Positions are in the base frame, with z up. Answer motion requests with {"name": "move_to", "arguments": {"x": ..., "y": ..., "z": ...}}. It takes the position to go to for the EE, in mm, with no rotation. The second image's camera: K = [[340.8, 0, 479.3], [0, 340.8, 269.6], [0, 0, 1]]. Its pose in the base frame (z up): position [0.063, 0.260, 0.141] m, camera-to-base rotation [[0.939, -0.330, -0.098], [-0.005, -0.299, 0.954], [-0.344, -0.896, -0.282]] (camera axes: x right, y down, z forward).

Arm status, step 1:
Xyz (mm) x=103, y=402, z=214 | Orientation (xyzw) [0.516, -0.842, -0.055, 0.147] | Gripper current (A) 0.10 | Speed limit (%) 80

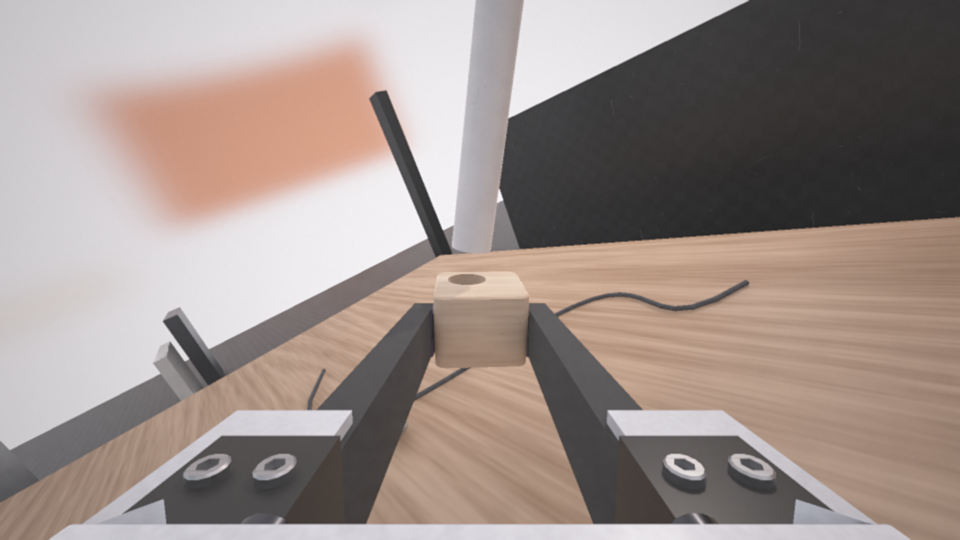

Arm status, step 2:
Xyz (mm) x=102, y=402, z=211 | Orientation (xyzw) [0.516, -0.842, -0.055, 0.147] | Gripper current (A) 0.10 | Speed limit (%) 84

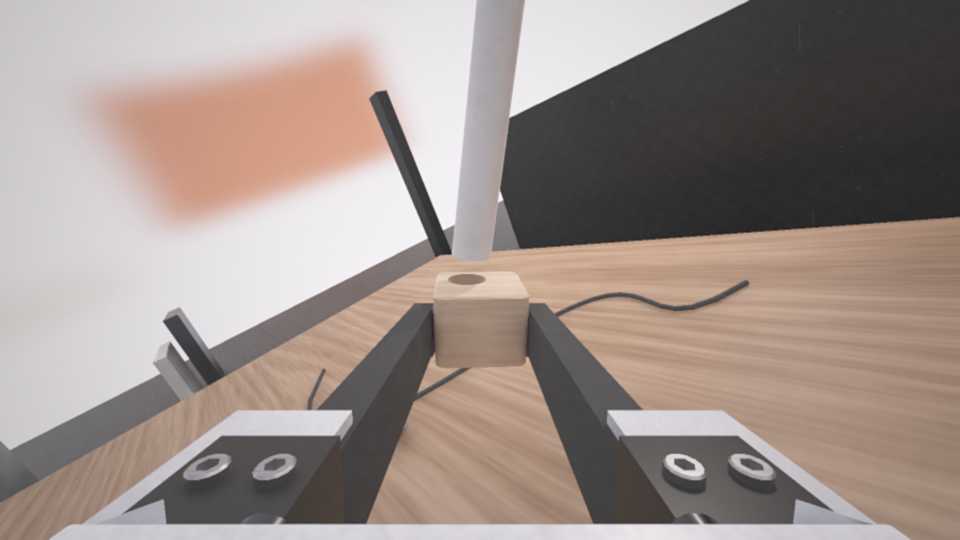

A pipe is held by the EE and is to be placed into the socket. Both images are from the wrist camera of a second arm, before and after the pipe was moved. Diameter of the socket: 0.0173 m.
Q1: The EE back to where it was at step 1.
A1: {"name": "move_to", "arguments": {"x": 103, "y": 402, "z": 214}}

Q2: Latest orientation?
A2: [0.516, -0.842, -0.055, 0.147]
